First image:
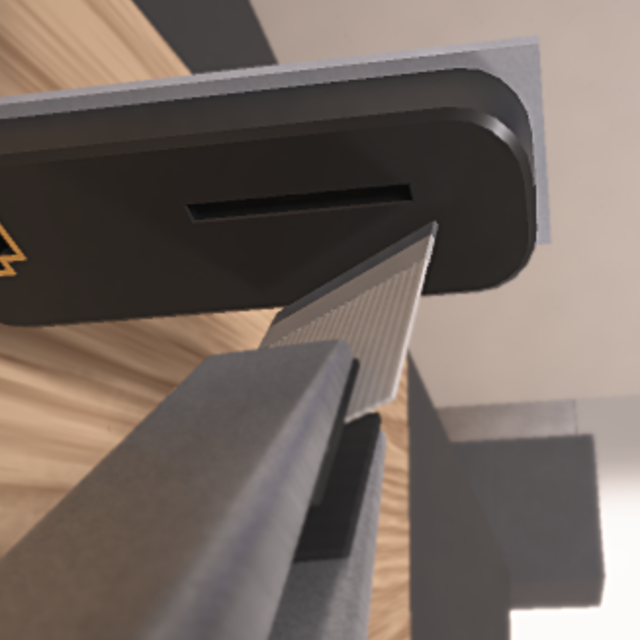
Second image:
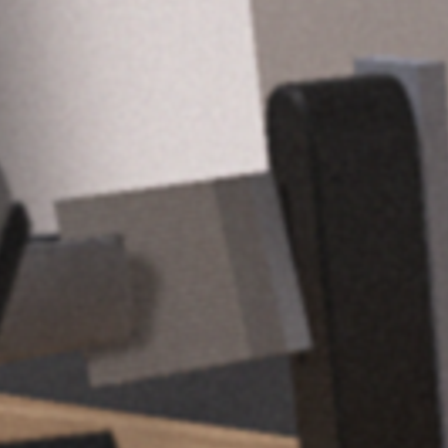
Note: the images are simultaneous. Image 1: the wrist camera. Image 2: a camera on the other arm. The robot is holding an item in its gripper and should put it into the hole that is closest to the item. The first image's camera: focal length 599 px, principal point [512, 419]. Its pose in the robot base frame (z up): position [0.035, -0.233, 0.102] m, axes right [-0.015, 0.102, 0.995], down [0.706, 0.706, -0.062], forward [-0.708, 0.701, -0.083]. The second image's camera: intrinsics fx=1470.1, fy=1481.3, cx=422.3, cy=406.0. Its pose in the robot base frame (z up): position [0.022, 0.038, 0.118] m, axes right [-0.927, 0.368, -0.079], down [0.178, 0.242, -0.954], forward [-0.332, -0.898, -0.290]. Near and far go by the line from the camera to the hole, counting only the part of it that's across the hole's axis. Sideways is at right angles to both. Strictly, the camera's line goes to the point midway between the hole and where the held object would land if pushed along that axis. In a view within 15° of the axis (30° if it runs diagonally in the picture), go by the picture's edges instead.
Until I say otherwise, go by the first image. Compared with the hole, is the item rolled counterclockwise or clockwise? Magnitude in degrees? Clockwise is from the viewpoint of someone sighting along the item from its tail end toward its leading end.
25.1 deg counterclockwise
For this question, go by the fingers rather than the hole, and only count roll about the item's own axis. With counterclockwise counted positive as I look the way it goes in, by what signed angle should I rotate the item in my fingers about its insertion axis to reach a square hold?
-22.7°
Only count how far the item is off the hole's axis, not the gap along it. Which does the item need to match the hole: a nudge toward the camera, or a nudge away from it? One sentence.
It needs a nudge toward the camera.
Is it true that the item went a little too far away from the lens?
Yes
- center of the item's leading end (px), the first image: [352, 271]
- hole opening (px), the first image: [298, 203]
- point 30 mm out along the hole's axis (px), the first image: [219, 334]
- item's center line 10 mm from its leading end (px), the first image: [336, 310]
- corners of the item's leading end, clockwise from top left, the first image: [278, 311], [431, 221], [435, 226], [282, 315]
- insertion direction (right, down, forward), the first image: [0.02, -0.71, 0.71]
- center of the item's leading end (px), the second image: [290, 258]
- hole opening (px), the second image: [294, 279]
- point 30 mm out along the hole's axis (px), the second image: [118, 306]
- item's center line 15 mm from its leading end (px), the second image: [200, 272]
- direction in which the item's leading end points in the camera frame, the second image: [0.93, -0.18, 0.32]
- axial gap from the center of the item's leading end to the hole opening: 2.8 mm
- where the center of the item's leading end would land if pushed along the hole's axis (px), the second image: [307, 256]
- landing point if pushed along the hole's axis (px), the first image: [356, 261]
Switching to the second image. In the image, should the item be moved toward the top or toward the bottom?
Bottom
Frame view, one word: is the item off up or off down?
up
